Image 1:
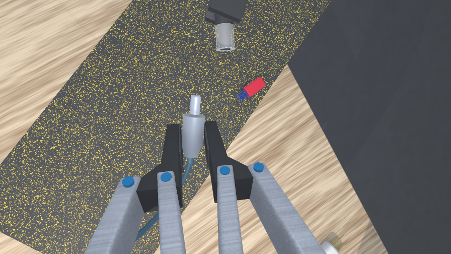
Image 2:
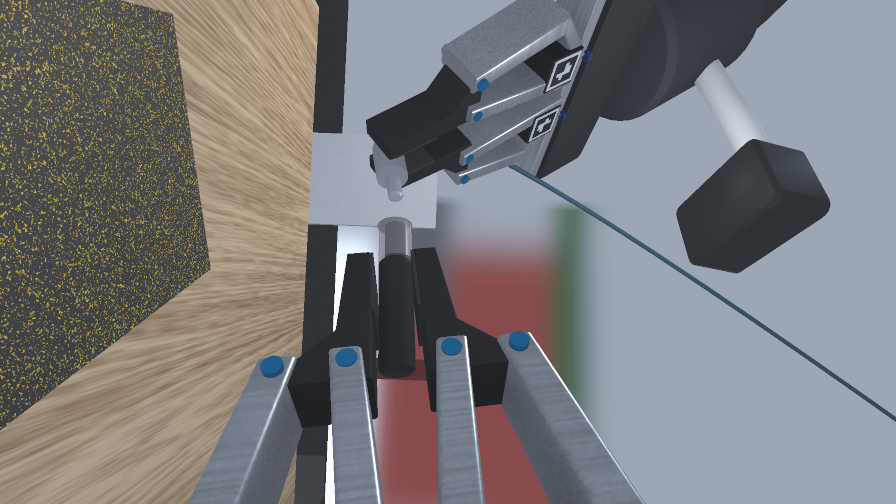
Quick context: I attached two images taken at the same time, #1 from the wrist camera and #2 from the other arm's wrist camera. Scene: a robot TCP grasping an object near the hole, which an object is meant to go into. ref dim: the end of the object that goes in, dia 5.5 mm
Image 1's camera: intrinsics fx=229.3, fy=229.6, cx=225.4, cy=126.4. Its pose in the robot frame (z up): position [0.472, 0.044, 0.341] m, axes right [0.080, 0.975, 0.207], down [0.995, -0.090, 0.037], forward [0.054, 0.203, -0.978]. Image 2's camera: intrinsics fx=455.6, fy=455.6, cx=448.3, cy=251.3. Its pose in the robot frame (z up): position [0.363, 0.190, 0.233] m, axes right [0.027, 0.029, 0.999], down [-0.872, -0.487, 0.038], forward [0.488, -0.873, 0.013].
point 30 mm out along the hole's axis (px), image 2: (393, 151)
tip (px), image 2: (396, 198)
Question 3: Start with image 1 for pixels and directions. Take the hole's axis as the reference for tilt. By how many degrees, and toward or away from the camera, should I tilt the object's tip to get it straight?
6 degrees, away from the camera.
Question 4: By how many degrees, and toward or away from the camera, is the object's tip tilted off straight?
6 degrees, toward the camera.
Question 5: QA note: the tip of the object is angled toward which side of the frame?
Right
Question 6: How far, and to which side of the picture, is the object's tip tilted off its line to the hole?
10° to the right
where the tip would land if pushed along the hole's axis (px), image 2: (397, 254)
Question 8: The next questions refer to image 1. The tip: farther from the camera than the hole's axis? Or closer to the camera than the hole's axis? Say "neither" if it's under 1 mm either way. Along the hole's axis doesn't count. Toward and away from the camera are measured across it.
closer
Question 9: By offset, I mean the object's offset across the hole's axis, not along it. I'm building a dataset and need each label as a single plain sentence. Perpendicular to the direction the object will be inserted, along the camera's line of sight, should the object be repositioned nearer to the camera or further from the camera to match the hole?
It should be repositioned further from the camera.
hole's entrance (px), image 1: (225, 49)
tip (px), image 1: (196, 95)
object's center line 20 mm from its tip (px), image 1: (193, 131)
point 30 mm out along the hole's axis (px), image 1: (228, 105)
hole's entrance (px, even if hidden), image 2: (394, 226)
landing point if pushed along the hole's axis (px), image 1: (192, 50)
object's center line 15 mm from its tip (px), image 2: (391, 170)
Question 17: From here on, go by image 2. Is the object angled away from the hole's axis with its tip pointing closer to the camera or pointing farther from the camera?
closer
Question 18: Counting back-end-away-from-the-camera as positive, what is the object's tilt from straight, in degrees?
9 degrees
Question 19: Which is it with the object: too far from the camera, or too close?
Too far from the camera, 17.7 mm.
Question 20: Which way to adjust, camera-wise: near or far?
Near.
